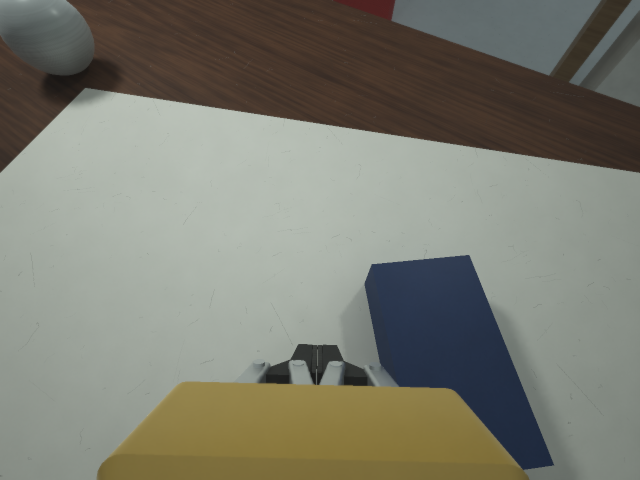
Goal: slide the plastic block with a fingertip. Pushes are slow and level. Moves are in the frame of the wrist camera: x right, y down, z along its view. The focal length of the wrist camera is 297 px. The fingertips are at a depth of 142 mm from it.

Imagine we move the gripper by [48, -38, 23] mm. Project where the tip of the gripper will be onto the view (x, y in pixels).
[404, 280]

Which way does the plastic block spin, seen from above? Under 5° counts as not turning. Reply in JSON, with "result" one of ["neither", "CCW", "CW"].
{"result": "CW"}

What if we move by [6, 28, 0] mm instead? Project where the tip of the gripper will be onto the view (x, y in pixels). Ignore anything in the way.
[329, 425]

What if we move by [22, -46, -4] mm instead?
[365, 273]

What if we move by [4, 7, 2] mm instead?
[324, 380]

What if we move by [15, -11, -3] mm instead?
[349, 346]

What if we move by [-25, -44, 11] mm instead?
[268, 273]

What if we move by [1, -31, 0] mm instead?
[319, 302]
